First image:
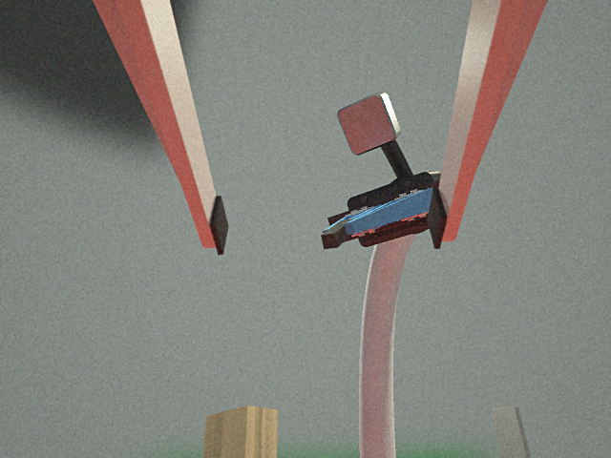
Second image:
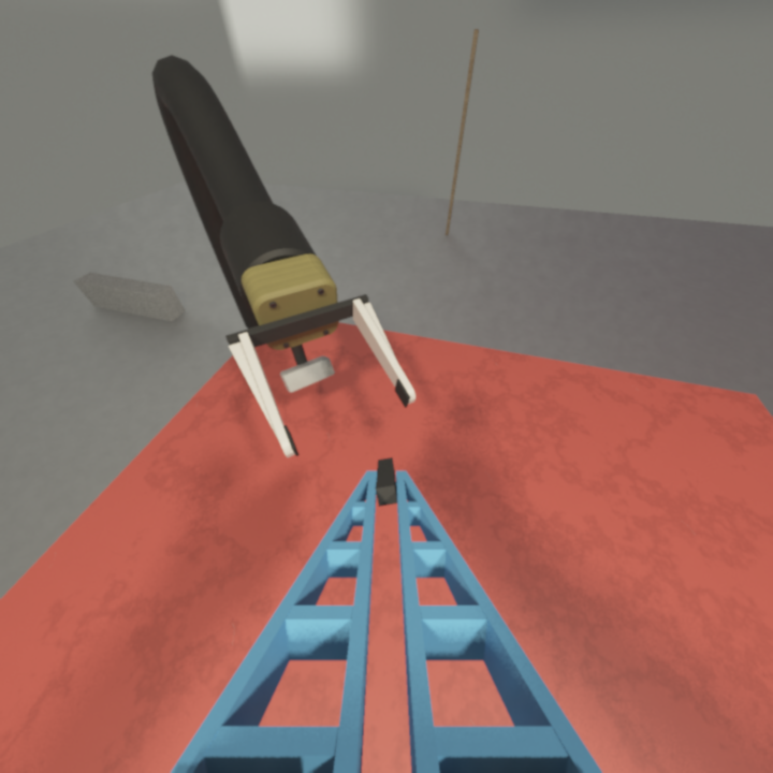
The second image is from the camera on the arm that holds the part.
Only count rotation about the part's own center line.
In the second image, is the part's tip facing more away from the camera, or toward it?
away
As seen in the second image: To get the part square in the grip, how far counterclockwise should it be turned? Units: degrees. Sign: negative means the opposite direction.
-10
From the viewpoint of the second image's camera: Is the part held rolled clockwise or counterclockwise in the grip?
counterclockwise
